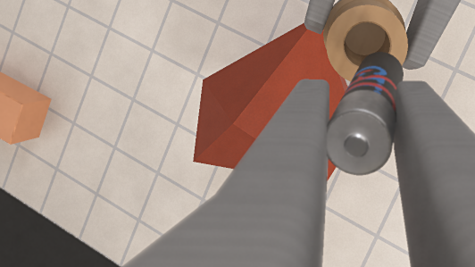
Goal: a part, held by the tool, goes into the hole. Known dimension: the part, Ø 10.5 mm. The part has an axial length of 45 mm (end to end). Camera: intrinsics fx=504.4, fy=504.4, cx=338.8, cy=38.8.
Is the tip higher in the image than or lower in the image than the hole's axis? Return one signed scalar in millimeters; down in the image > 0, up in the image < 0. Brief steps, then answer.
Tip at (380, 73), hole at (367, 45)
Gap along the axis ≈ 8.5 mm
Pushed straight in, it lands at (378, 65)
Its miss has a component of 19.8 px down in the image
Scale that way ≈ 3.93 px/mm
Offset = 19.8 / 3.93 = 5.0 mm
=> 5.0

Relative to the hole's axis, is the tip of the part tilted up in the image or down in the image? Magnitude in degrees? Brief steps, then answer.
Tip at (380, 73)
30 mm back along its center line: (367, 113)
If it were straight, that would be at (392, 114)
The difference has a component of 0.4 px down in the image
At about 5.48 px/mm, that's 0.4 / 5.48 = 0.1 mm
Its back end leans asin(0.1 / 30) = 0° that way
=> 0 deg

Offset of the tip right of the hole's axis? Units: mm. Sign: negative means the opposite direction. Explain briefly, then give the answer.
Tip at (380, 73), hole at (367, 45)
Gap along the axis ≈ 8.5 mm
Pushed straight in, it lands at (378, 65)
Its miss has a component of 11.8 px right
Scale that way ≈ 4.02 px/mm
Offset = 11.8 / 4.02 = 2.9 mm
=> 2.9

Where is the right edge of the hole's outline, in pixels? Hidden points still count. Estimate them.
(390, 45)
